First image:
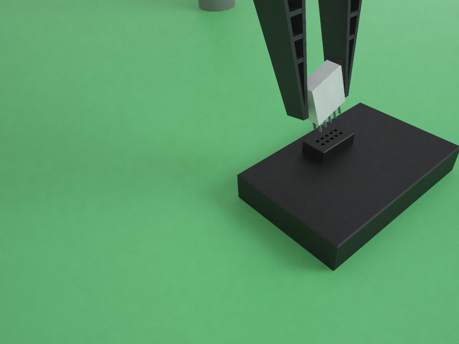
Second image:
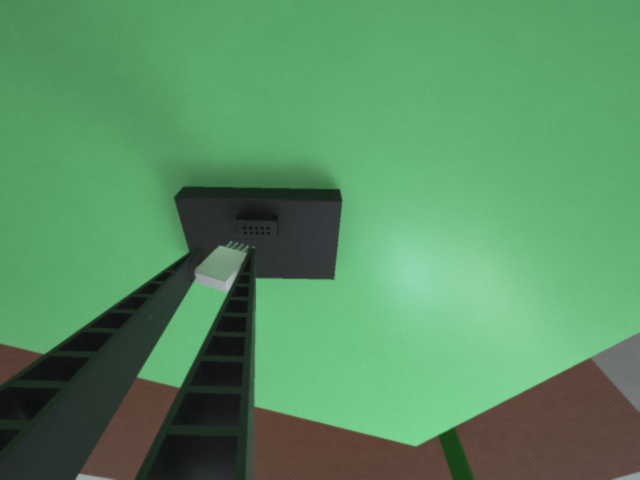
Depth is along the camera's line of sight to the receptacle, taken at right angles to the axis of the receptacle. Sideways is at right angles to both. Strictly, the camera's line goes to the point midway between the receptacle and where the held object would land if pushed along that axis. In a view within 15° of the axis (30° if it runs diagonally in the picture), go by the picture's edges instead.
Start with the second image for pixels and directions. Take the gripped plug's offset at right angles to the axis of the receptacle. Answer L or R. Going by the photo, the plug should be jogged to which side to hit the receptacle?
R
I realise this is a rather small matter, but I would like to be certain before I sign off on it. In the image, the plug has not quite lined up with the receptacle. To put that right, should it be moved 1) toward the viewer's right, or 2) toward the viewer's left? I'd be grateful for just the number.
1
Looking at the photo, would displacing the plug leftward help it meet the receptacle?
No
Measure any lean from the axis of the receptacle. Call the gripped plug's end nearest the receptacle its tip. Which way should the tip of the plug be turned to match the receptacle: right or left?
Left
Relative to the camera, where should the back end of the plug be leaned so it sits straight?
Toward the camera
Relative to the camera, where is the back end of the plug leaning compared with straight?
Away from the camera
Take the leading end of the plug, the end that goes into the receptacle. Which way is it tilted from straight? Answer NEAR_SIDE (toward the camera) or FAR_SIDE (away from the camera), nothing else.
NEAR_SIDE
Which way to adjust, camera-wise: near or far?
Near.
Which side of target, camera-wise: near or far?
Far.
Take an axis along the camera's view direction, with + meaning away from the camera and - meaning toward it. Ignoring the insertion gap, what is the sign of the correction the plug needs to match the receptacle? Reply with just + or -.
-
